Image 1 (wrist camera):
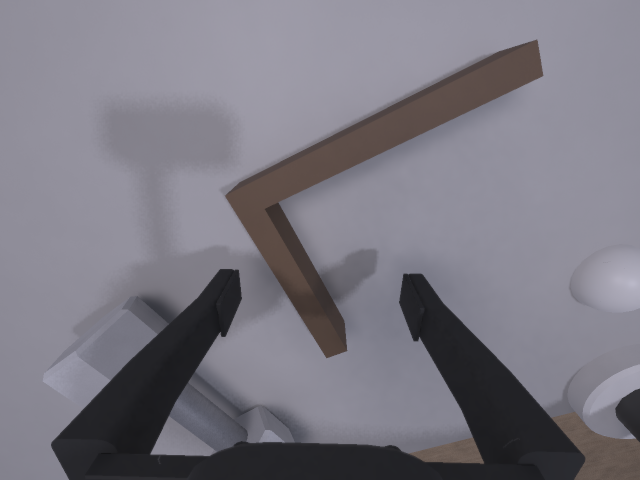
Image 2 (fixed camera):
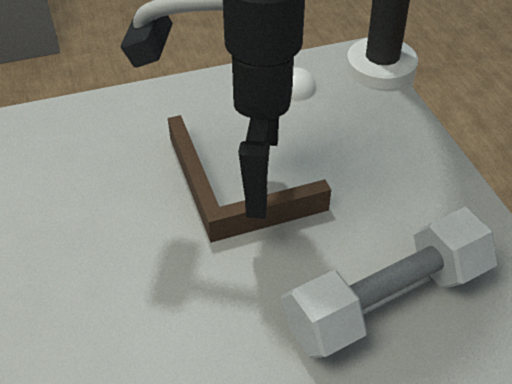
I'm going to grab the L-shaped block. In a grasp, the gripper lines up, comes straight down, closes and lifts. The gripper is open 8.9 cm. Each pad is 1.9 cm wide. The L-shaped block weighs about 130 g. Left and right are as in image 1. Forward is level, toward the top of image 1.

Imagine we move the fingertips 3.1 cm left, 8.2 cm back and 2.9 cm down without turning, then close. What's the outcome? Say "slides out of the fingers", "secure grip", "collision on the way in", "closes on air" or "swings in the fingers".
closes on air

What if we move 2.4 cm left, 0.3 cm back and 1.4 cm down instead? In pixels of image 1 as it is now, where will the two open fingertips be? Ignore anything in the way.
[208, 275] and [355, 278]

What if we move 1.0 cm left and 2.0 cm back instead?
[227, 313] and [379, 317]

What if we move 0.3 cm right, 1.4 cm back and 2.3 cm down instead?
[257, 283] and [395, 286]

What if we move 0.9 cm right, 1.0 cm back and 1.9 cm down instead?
[264, 281] and [406, 284]

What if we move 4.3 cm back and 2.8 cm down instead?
[257, 314] and [384, 317]

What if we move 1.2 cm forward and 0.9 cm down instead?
[242, 257] and [399, 261]
